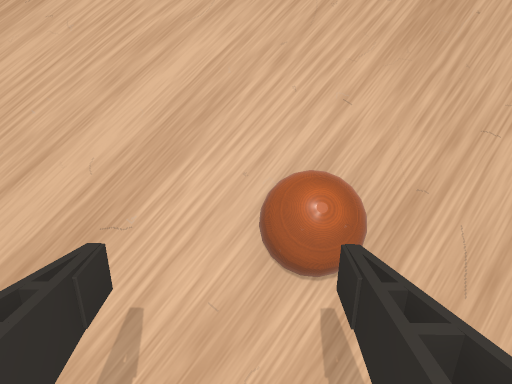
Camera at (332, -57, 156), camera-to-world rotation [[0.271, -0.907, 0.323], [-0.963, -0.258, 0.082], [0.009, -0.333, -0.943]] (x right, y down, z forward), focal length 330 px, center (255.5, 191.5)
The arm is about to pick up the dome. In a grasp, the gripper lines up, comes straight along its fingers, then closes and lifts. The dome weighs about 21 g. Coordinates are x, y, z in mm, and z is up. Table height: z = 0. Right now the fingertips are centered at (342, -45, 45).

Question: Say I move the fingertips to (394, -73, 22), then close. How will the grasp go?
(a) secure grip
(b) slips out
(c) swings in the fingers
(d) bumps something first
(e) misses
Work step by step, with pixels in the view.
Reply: Open fingertips: (239, 174) and (410, 175)
Their height above the table: 22 mm
Way in: clear.
The fingers overlap it by 12 mm from their tips.
They meet a corner or a slope.
That's too steep for friction to hold.
Answer: b
